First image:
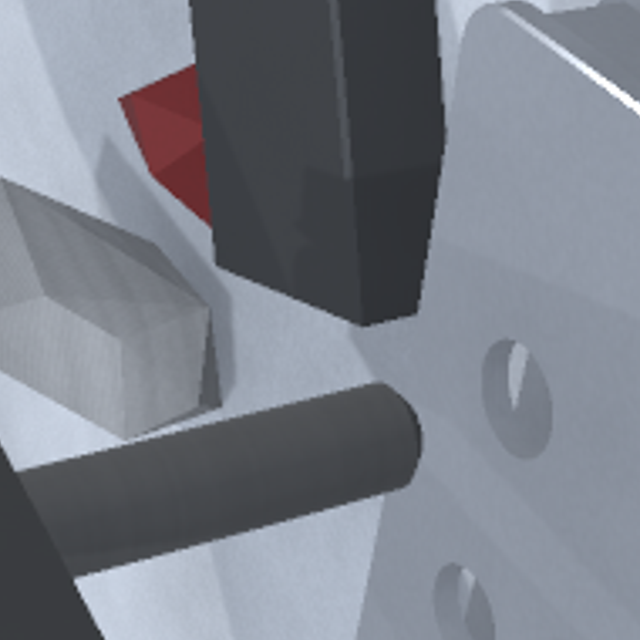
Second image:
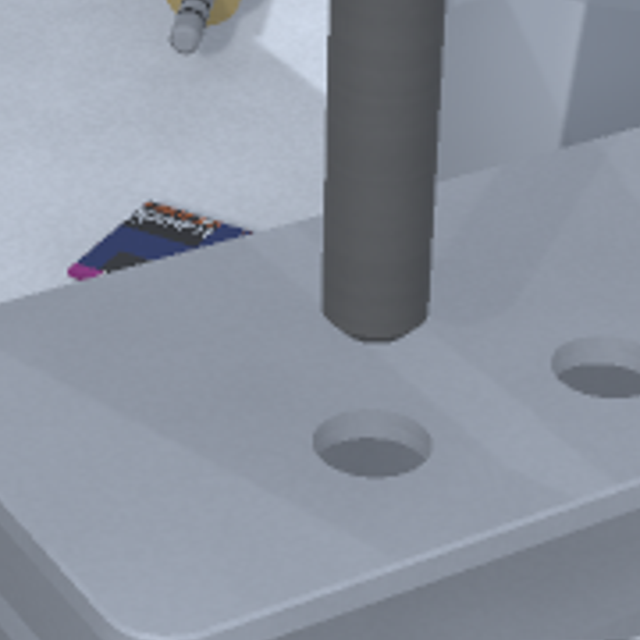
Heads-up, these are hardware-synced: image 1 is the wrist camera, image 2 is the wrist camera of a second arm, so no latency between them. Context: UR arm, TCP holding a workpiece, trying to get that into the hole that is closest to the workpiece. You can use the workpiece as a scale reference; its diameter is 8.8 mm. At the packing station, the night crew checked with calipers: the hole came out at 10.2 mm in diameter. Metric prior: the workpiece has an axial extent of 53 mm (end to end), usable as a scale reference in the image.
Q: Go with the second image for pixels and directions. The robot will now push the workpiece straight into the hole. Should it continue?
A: Yes. It's lined up and straight, so slide it straight in.
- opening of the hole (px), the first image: (516, 399)
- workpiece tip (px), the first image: (404, 431)
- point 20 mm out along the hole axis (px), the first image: (311, 455)
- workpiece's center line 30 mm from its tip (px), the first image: (62, 520)
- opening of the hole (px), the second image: (372, 442)
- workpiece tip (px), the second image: (374, 325)
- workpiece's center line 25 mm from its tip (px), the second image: (386, 39)
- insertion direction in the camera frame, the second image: [-0.07, 0.74, 0.67]
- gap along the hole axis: 11.4 mm
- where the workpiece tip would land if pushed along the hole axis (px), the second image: (370, 442)
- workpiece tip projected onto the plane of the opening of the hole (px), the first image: (517, 400)
